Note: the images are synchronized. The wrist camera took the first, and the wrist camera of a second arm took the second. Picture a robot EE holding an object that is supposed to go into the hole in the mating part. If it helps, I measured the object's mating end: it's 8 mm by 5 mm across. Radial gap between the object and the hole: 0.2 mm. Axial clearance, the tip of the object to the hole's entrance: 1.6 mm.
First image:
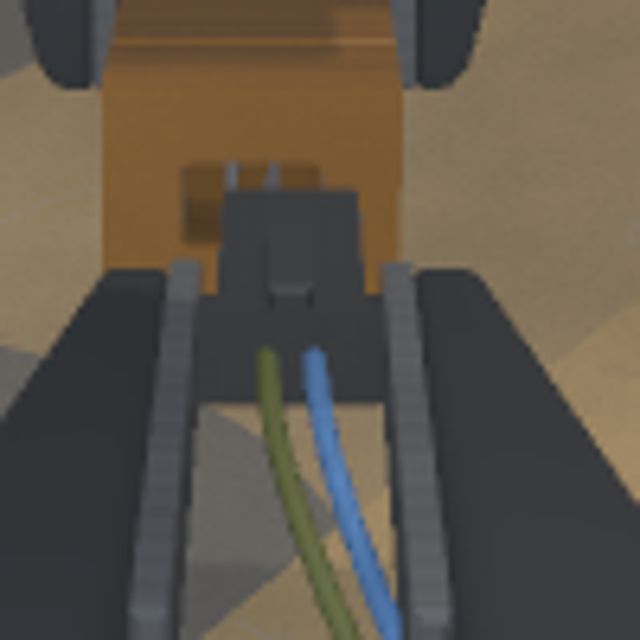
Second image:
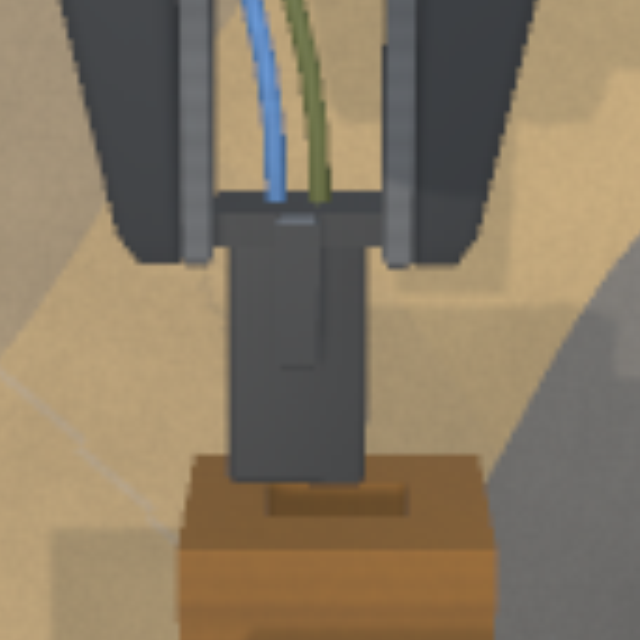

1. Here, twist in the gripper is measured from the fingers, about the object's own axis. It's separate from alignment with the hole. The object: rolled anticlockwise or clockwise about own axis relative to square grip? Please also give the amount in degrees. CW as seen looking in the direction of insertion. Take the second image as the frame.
0 degrees

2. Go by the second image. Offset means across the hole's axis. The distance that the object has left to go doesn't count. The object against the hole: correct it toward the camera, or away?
toward the camera

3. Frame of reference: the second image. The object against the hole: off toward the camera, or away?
away

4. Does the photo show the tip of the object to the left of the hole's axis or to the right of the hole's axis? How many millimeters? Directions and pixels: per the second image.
left, 2.3 mm

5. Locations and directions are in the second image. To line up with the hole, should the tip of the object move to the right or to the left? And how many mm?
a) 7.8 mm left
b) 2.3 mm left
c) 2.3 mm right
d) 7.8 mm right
c

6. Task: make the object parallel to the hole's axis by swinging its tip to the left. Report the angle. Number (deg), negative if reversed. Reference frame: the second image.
0
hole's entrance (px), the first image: x=251, y=205
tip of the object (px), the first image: x=290, y=227
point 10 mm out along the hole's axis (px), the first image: x=250, y=279
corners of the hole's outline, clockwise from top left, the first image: x=181, y=163, x=321, y=163, x=321, y=247, x=182, y=247
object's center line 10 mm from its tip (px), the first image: x=290, y=303
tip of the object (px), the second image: x=297, y=470
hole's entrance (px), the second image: x=336, y=499
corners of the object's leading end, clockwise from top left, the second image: x=232, y=454, x=364, y=455, x=365, y=486, x=228, y=485
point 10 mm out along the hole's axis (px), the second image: x=336, y=338
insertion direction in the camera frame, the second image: [0.00, 0.96, 0.27]
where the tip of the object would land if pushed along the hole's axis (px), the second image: x=297, y=495
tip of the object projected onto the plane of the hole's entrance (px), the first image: x=290, y=216
